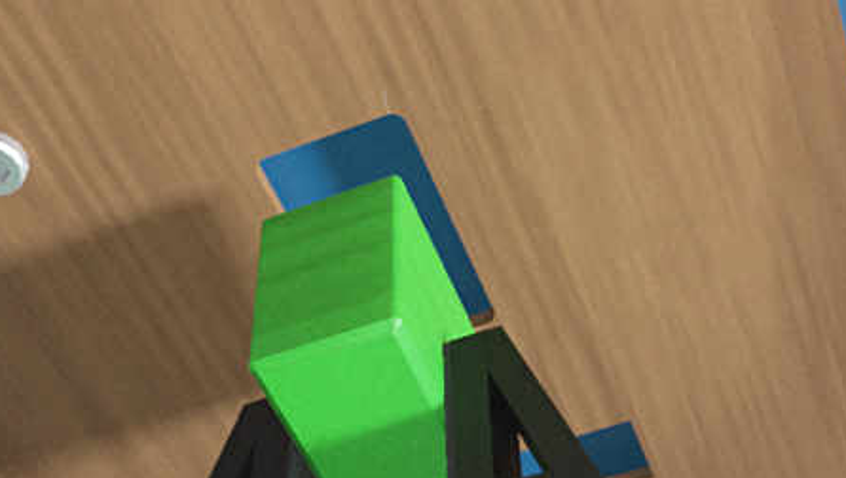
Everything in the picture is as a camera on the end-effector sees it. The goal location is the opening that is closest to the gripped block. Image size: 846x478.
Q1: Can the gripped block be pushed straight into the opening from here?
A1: Yes. It's lined up and straight, so guide it straight in.
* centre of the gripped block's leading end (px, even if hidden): x=381, y=294
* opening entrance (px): x=379, y=245
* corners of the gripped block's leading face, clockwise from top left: x=270, y=218, x=393, y=177, x=483, y=363, x=371, y=397
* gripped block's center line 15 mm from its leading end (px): x=381, y=392
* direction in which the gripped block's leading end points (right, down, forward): [0.00, -0.70, 0.72]
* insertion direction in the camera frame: [-0.01, -0.70, 0.72]
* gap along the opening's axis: 8.0 mm
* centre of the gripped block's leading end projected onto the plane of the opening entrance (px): x=381, y=246
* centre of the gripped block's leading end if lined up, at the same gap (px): x=380, y=292
